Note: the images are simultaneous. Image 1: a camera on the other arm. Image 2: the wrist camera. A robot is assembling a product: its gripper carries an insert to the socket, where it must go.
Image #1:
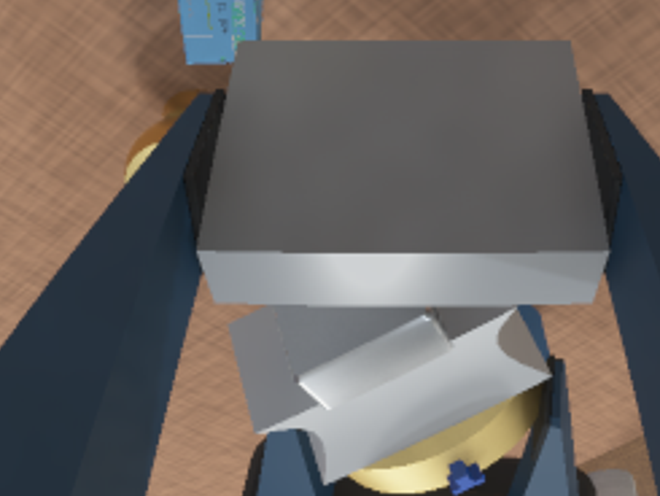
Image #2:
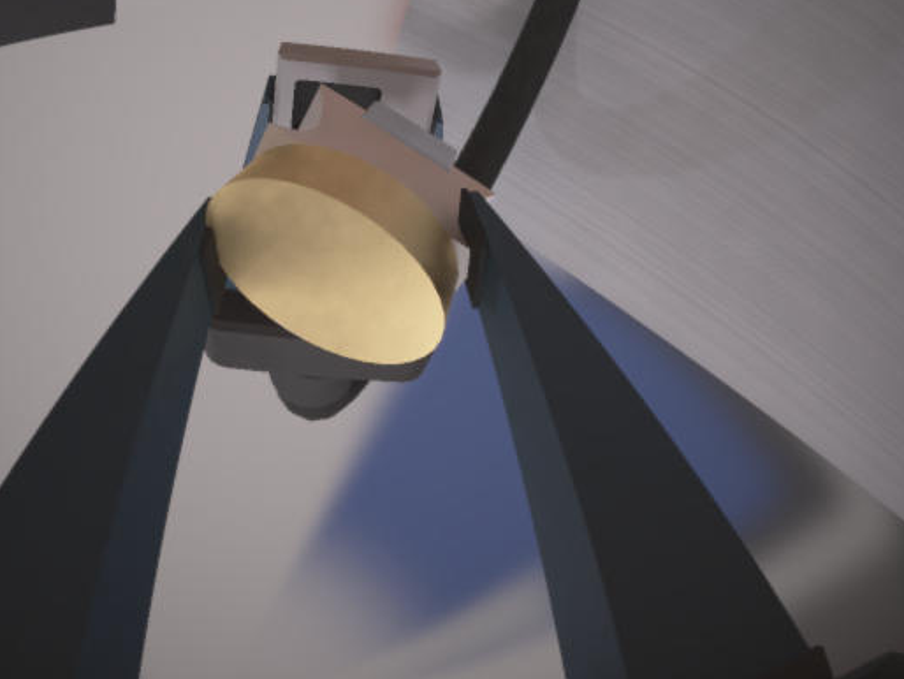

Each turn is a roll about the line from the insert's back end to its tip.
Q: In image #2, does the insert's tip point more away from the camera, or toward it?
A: Away
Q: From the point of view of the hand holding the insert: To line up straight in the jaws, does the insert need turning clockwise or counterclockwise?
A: Counterclockwise
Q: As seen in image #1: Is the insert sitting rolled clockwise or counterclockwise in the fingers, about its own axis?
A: Counterclockwise
